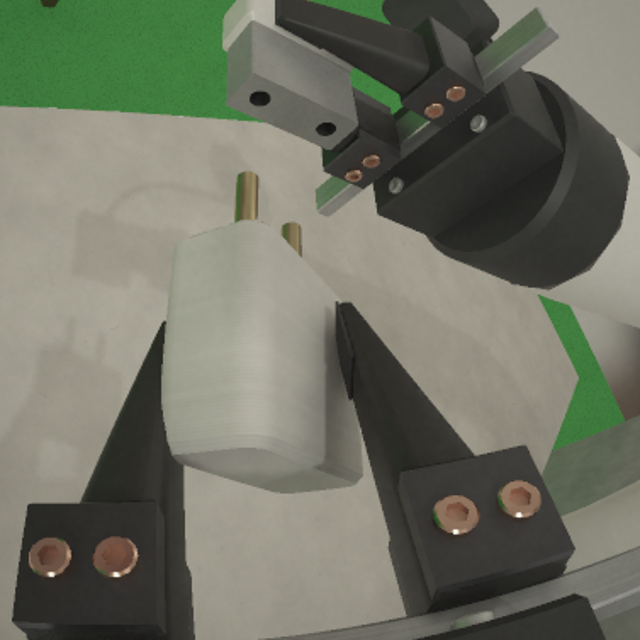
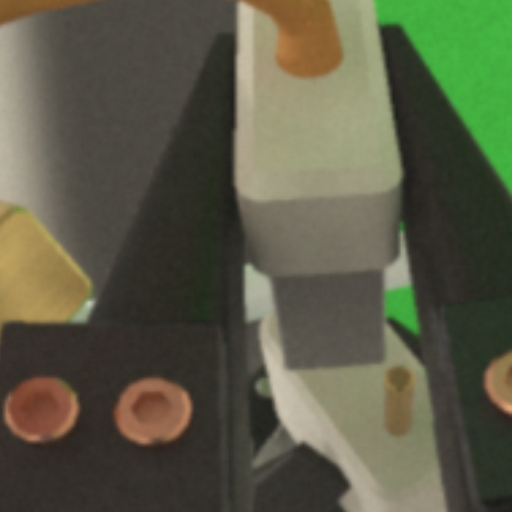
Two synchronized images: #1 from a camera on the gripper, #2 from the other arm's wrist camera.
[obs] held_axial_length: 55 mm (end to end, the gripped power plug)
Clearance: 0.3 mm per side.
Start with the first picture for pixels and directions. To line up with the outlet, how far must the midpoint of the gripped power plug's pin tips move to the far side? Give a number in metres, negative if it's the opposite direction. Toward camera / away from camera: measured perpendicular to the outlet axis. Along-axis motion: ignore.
-0.0006

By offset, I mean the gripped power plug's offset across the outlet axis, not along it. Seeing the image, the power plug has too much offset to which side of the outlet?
The left

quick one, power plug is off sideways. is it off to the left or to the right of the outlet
to the left

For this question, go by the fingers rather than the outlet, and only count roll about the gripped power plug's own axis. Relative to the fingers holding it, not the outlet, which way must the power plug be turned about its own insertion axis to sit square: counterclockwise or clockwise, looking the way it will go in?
Clockwise

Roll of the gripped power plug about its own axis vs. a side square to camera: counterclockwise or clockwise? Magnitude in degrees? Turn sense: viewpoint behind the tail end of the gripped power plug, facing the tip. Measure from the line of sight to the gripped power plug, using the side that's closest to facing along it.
29° counterclockwise

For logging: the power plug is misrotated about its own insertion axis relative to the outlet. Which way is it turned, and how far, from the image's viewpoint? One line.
clockwise 28 degrees

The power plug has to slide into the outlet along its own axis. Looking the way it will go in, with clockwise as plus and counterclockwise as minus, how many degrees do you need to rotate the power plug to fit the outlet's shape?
-28°

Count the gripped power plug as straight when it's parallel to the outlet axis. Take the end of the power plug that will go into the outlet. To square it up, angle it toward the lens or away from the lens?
Toward the lens

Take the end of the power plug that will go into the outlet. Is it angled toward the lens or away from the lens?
Away from the lens
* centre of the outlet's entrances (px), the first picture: (294, 114)
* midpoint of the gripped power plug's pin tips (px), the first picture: (270, 202)
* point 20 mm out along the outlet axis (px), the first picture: (299, 182)
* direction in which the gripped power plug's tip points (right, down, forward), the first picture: [-0.06, -0.82, 0.57]
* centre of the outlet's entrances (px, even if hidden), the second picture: (325, 261)
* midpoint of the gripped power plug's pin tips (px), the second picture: (361, 329)
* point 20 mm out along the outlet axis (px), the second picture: (333, 343)
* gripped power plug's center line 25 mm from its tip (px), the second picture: (364, 398)
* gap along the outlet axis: 0.0243 m
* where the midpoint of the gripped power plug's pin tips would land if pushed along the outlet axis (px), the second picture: (357, 229)
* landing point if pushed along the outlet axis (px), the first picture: (266, 117)
